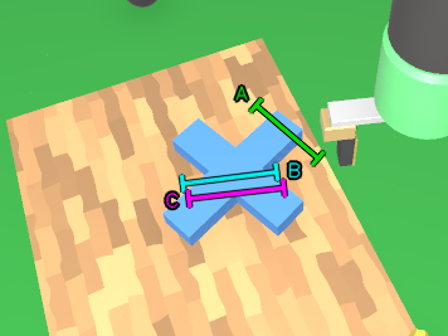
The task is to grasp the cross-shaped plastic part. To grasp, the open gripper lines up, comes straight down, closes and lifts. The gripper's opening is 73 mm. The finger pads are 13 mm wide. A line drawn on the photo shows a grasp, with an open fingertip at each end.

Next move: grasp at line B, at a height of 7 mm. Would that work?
Yes.
